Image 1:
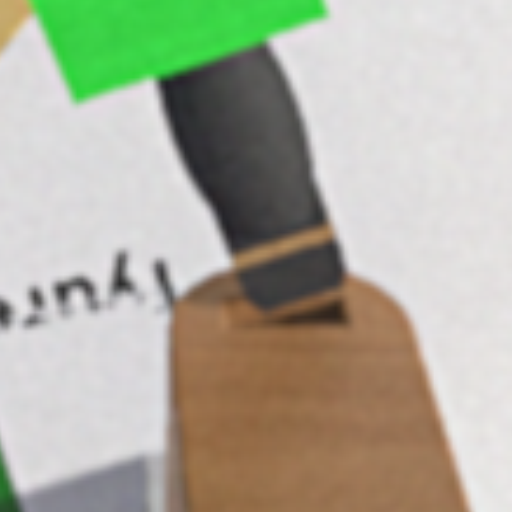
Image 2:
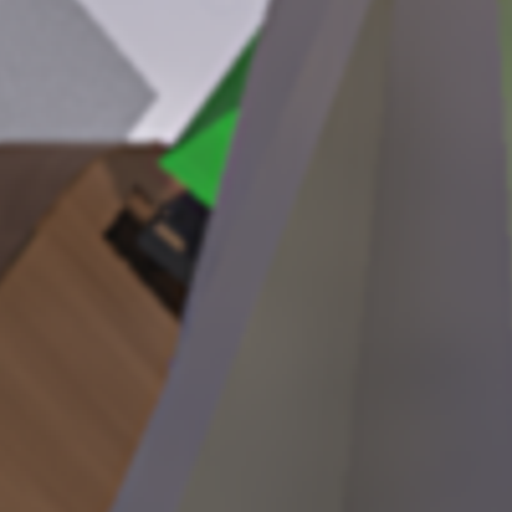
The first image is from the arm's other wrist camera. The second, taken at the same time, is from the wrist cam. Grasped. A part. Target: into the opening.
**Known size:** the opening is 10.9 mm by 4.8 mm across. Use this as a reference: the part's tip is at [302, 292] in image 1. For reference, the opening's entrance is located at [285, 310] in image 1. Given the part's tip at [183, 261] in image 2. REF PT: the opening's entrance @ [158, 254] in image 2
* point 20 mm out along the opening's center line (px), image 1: [295, 112]
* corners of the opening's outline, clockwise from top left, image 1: [223, 296], [341, 295], [349, 324], [228, 325]
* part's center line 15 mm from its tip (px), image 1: [248, 155]
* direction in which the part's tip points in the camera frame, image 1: [0.36, 0.85, 0.39]
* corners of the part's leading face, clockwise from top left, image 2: [158, 220], [226, 277], [208, 303], [140, 246]
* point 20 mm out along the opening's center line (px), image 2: [318, 262]
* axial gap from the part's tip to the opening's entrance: 1.5 mm
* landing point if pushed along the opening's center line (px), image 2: [172, 261]
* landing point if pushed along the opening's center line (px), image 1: [301, 307]

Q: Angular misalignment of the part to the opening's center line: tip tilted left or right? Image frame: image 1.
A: right

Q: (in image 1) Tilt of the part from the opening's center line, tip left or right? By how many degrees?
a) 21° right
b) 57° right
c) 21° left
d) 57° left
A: a

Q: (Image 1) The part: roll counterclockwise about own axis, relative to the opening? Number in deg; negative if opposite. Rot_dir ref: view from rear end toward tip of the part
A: -1

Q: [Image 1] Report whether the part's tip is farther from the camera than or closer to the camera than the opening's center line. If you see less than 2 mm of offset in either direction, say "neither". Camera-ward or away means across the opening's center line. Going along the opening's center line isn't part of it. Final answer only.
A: neither

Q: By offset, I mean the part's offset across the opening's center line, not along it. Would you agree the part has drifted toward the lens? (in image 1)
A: No
